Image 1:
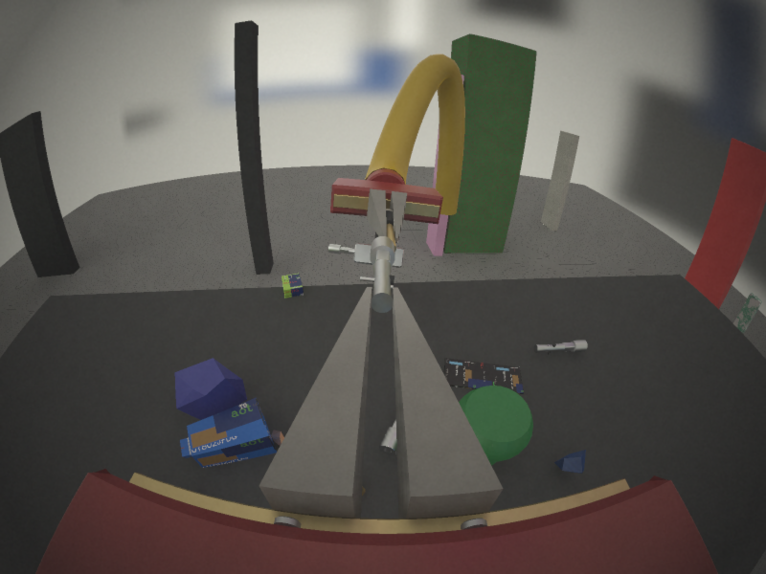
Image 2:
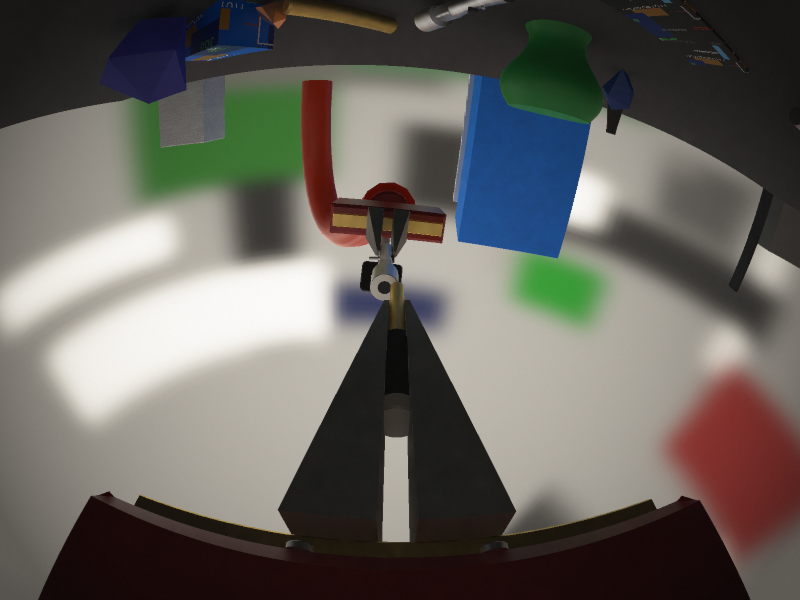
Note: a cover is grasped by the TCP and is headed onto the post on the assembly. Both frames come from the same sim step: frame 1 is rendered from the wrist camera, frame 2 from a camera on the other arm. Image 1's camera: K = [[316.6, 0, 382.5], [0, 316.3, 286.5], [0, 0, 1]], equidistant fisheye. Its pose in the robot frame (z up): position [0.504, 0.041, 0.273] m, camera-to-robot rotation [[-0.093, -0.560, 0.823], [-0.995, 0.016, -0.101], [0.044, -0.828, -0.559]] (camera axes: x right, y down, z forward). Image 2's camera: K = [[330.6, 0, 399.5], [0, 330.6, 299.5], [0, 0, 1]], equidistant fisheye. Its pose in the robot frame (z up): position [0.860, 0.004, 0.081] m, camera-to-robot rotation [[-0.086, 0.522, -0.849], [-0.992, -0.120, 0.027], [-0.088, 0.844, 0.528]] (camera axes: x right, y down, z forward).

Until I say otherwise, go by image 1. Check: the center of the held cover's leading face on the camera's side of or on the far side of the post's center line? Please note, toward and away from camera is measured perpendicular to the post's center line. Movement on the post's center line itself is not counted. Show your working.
Leading end at (382, 247), post at (391, 248)
Gap along the axis ≈ 7.6 mm
Pushed straight on, it lands at (382, 243)
Its miss has a component of 6.0 px towards the camera
Scale that way ≈ 1.28 px/mm
Offset = 6.0 / 1.28 = 4.7 mm
So: Camera's side
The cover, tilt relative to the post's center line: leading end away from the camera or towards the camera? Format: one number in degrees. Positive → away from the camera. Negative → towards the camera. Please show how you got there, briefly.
Leading end at (382, 247)
50 mm back along its center line: (382, 275)
If it were straight, that would be at (383, 278)
The difference has a component of 3.0 px towards the camera
At about 1.61 px/mm, that's 3.0 / 1.61 = 1.9 mm
Its back end leans asin(1.9 / 50) = 2° that way, so its leading end points away from the camera
So: 2
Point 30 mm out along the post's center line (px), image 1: (393, 265)
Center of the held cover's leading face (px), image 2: (384, 287)
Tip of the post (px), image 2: (397, 287)
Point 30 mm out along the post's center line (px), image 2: (397, 268)
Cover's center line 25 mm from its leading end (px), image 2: (385, 272)
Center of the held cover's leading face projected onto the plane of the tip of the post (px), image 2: (384, 293)
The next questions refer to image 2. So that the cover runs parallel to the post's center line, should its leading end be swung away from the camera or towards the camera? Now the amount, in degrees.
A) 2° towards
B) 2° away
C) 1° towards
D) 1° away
B
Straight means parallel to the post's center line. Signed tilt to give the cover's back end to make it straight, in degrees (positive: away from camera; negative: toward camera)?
-2°
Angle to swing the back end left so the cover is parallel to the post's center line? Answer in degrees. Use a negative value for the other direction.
-1
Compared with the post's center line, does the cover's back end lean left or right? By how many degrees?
Left, 1°
